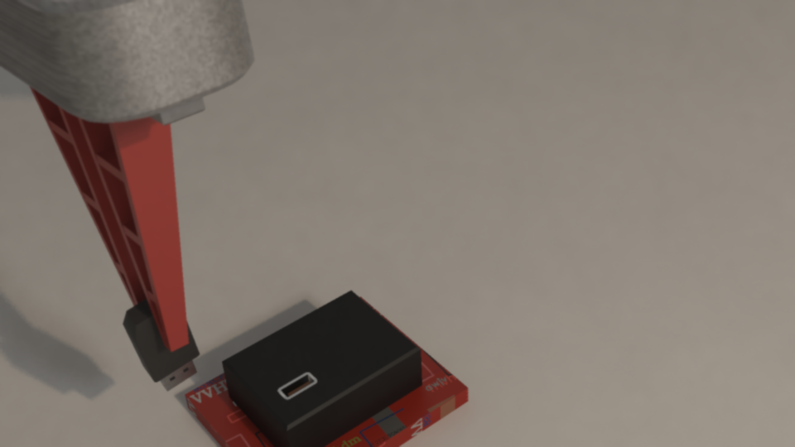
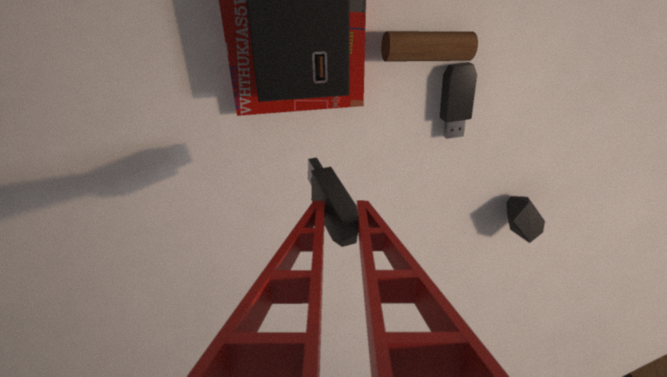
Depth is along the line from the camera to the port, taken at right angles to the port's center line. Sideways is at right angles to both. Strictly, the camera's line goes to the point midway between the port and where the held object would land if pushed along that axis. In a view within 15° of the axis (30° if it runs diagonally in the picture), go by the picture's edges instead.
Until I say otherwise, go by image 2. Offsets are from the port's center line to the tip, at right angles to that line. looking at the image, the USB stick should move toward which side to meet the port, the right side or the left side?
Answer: the right side
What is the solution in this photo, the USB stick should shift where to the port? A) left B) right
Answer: B
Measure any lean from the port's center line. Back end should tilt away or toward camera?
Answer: toward
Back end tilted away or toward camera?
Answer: away
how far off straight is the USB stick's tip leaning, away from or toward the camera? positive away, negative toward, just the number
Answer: -12°
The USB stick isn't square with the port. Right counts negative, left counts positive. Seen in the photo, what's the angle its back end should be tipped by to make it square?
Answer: 7°
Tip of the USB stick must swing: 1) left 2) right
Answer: 2
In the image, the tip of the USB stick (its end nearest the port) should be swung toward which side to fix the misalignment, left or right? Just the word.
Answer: right
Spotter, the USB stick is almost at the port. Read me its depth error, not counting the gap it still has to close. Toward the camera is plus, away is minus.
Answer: -34.8 mm
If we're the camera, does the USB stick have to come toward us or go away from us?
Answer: toward us
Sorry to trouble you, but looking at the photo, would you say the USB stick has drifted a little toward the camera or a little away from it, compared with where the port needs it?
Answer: away
